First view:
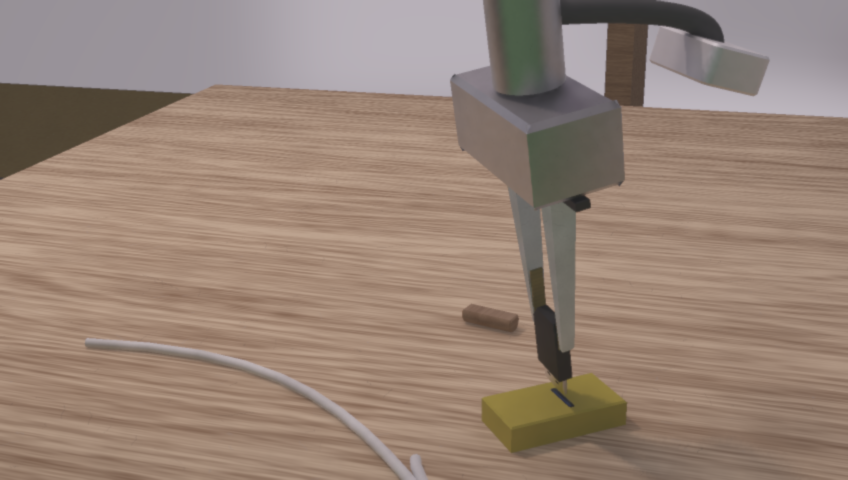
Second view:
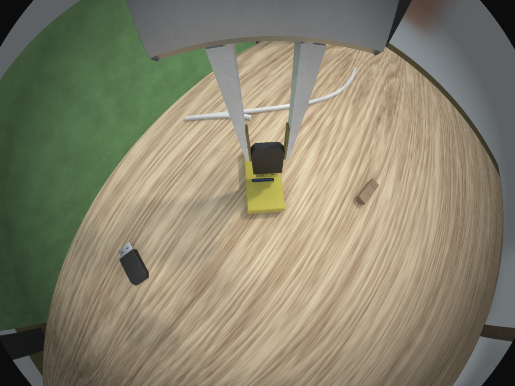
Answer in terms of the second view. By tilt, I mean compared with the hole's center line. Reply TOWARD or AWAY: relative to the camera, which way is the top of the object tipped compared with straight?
AWAY

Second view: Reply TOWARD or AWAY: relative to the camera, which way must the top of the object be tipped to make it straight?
TOWARD

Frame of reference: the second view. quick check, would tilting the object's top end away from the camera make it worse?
yes

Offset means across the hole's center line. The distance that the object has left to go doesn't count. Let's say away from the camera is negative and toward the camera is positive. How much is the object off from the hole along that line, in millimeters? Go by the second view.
-3.1 mm

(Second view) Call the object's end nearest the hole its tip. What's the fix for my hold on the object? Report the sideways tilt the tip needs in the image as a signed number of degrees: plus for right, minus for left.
-6.4°

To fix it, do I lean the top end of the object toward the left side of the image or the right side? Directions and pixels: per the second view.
Right side

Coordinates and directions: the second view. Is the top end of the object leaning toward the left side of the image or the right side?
Left side

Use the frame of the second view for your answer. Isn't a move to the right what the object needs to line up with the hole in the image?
No

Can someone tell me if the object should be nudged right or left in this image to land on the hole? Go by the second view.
It should be nudged left.
